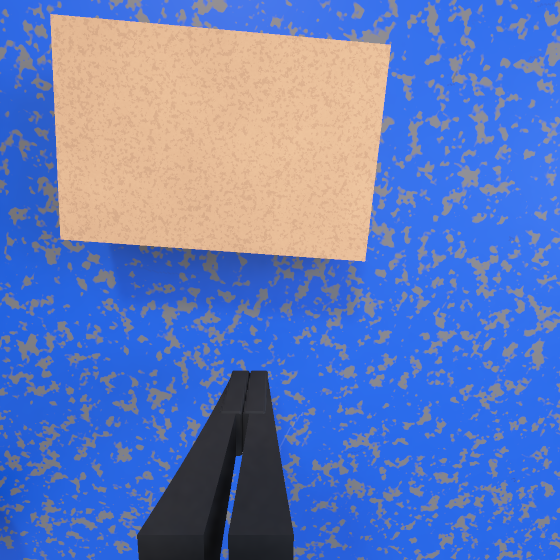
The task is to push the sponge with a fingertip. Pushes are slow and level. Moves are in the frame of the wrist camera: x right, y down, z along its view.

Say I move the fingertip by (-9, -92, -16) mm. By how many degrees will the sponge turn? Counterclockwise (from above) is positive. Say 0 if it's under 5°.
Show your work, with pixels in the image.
The push goes from (250, 388) to (222, 151).
In the image, it goes mostly up.
The center of mass is at (225, 156). Projected to the push's height, it's at (222, 151).
The push's line passes through the center of mass.
Pushing up, through the center of mass, slides it with almost no turn.
Answer: 0

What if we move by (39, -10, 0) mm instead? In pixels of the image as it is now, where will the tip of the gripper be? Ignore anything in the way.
(344, 365)

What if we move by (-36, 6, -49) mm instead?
(90, 479)

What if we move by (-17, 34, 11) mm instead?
(215, 453)

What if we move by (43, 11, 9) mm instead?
(347, 406)
